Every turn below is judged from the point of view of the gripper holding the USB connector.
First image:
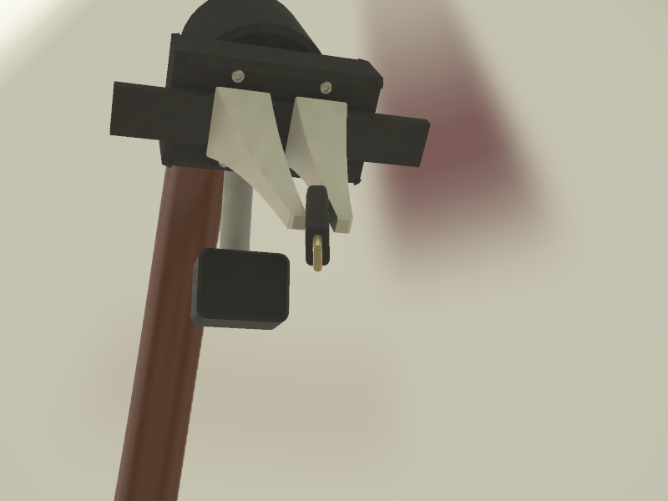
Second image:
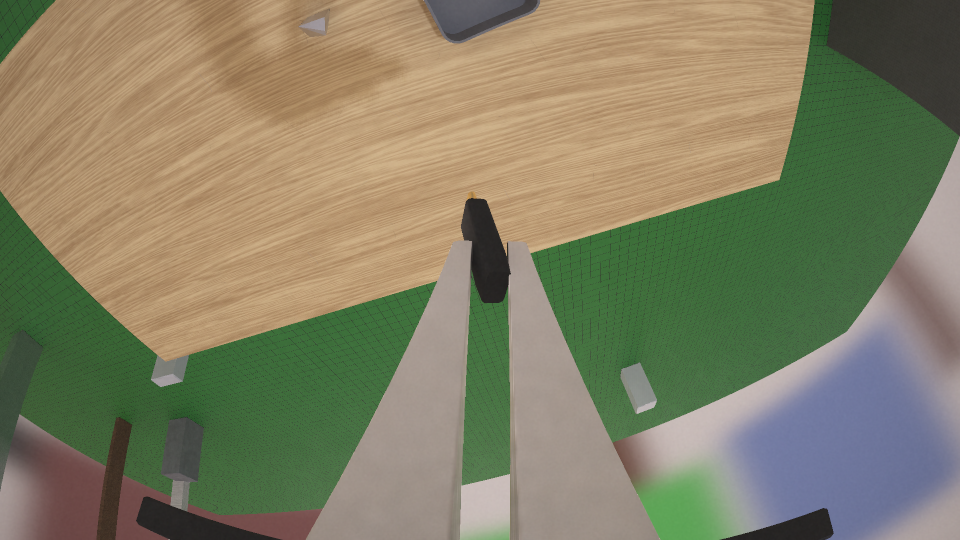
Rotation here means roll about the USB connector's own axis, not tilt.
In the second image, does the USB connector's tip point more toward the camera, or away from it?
away
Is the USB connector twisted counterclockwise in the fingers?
no
